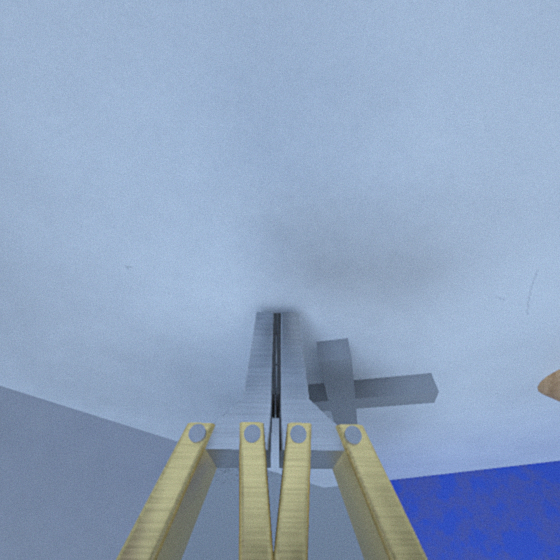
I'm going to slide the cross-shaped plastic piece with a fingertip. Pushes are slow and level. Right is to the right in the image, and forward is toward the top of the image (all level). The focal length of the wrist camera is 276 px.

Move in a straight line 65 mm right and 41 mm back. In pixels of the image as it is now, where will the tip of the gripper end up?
[400, 374]

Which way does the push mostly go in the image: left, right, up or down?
right

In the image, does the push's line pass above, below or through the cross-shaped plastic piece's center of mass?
Above it

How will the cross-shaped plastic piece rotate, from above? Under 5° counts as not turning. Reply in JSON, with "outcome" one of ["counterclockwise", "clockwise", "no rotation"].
{"outcome": "clockwise"}

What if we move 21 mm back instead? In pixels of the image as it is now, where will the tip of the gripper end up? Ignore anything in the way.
[277, 354]

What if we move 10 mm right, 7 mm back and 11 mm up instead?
[301, 360]

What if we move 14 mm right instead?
[310, 328]
